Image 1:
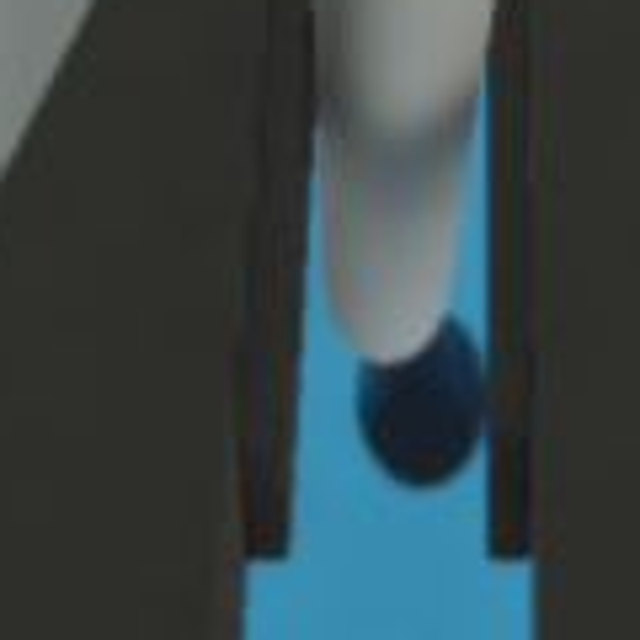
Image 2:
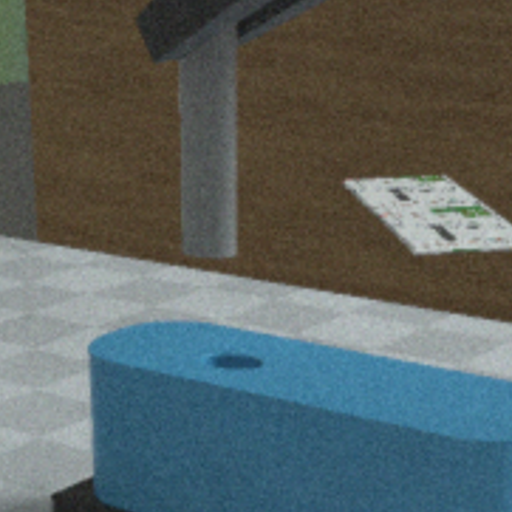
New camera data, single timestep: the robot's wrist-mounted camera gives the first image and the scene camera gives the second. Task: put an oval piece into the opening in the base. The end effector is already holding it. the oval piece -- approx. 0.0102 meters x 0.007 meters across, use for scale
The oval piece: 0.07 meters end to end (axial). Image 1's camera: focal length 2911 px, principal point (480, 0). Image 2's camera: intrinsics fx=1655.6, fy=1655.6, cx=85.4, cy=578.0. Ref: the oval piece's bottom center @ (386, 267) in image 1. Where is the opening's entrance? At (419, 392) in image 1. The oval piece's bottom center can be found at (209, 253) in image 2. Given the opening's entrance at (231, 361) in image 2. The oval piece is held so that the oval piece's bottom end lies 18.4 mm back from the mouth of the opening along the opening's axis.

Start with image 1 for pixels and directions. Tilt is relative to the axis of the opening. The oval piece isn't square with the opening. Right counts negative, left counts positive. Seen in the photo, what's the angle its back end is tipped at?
-2°
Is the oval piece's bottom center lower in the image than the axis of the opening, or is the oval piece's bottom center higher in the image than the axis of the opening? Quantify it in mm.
higher, 3 mm
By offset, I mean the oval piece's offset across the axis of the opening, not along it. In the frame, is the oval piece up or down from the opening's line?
It's up from the line in the frame.
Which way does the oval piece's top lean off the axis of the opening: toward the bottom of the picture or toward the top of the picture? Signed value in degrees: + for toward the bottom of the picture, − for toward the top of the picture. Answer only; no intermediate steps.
-1
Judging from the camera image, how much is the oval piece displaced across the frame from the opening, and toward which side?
2 mm toward the left
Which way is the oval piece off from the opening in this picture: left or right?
left
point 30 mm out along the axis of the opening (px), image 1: (417, 281)
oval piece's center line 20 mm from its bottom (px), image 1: (392, 164)
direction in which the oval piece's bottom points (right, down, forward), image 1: [-0.05, 0.33, 0.94]
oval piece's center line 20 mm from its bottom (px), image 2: (208, 129)
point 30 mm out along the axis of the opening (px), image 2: (230, 183)
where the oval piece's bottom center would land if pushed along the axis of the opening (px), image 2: (210, 360)
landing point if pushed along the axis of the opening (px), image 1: (390, 336)
